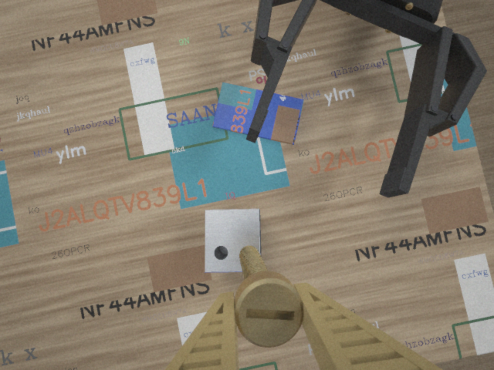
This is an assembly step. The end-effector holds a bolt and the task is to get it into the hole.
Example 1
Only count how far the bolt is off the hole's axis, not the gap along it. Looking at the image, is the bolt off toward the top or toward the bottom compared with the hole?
It's off toward the top of the image.
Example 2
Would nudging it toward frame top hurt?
Yes
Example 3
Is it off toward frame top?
Yes
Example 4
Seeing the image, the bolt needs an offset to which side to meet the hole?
The left
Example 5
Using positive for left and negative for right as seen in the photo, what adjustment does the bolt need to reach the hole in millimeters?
+21 mm
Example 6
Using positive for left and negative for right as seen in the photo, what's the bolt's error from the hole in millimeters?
-21 mm
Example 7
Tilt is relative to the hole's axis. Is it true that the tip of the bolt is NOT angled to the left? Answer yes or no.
no
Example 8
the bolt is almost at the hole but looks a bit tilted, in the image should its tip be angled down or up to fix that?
its tip should be angled down.
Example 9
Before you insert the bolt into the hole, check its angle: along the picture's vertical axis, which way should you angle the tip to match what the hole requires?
Down
